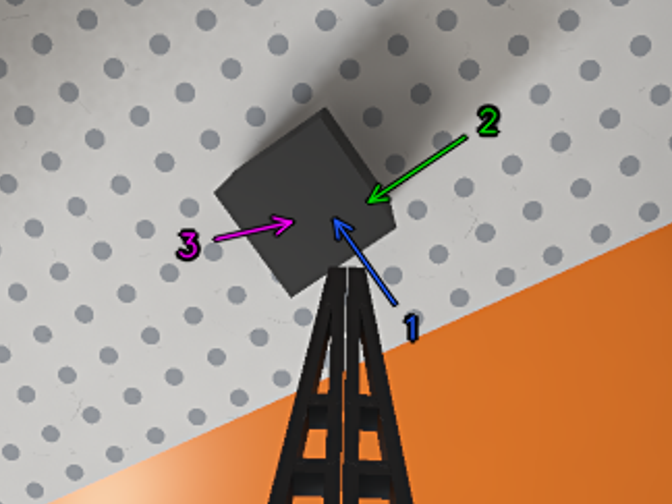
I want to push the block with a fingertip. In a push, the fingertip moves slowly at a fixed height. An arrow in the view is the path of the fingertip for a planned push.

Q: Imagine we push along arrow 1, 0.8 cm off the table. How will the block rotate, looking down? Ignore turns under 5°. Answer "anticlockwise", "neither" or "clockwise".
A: neither
